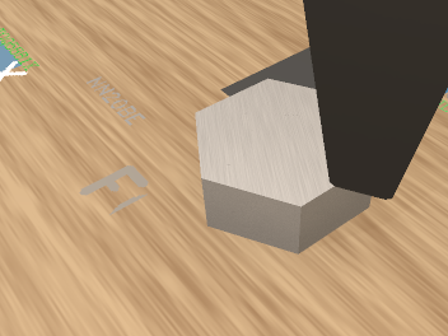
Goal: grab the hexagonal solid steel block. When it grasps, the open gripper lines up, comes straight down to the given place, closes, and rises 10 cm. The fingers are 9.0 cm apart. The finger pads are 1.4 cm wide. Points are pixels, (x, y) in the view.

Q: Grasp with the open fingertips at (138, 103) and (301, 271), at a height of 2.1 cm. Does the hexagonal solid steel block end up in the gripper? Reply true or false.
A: false
